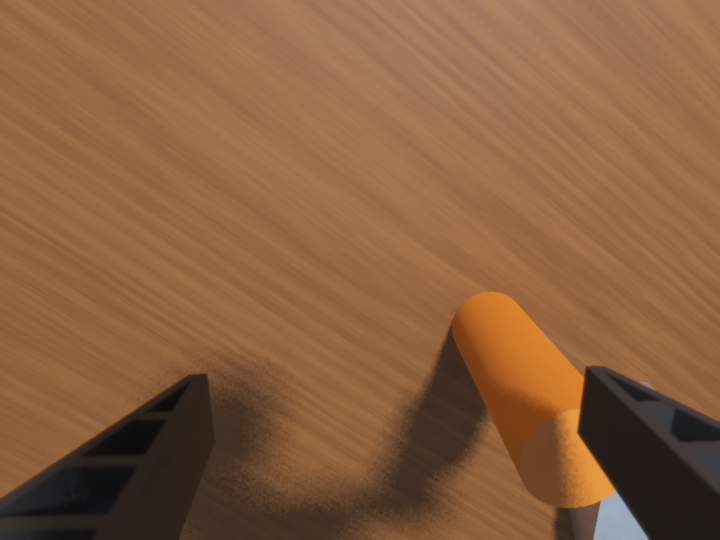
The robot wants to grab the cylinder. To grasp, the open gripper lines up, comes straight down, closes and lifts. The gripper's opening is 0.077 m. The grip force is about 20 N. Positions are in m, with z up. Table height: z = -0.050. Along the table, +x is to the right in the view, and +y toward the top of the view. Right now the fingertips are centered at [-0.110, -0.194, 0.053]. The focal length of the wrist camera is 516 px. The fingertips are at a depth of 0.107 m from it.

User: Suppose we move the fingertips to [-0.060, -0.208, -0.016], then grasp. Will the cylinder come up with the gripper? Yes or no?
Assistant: Yes

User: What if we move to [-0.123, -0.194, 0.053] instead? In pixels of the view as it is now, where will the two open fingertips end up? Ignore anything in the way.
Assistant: [143, 409] and [515, 401]

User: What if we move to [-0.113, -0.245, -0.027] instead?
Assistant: [266, 410] and [466, 406]
